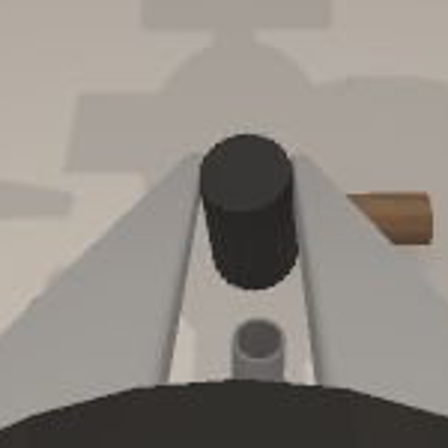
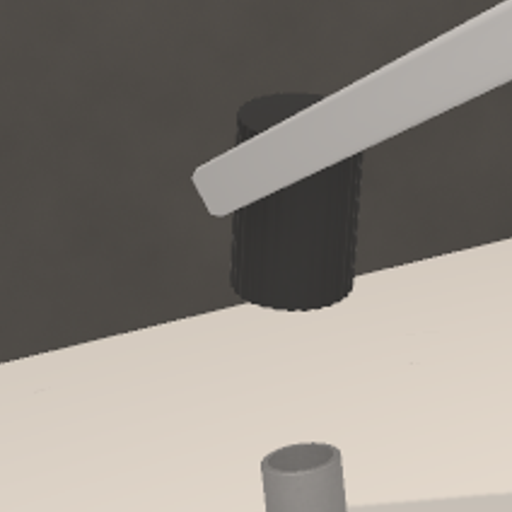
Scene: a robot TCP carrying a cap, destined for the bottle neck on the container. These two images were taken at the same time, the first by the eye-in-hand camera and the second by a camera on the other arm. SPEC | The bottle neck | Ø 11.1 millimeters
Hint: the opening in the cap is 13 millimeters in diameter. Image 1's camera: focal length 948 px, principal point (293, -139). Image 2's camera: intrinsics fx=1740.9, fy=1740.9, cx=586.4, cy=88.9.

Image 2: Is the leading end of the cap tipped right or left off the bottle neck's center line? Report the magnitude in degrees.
left, 8 degrees

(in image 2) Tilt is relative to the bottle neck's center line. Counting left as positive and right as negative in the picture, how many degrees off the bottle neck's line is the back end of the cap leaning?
-8°

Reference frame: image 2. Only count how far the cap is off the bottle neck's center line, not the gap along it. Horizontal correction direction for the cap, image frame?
left

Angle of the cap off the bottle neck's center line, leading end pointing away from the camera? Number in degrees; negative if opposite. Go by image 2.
+12

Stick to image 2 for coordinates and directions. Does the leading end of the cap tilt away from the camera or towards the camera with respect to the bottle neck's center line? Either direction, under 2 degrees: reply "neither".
away

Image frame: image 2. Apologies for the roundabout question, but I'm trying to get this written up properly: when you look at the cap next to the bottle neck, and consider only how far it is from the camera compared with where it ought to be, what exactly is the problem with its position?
It's too close to the camera

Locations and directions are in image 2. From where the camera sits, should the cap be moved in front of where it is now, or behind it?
behind
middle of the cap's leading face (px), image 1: (255, 250)
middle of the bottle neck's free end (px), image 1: (259, 339)
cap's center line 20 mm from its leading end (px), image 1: (246, 186)
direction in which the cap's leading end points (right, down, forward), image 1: [0.06, 0.81, 0.58]
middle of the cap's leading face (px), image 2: (292, 281)
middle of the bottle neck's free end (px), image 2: (300, 457)
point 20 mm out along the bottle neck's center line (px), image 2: (285, 320)
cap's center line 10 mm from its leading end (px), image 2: (296, 215)
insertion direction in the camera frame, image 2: [0.07, 0.98, 0.19]
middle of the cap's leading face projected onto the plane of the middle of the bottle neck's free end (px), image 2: (311, 462)
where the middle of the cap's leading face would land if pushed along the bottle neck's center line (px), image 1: (251, 349)
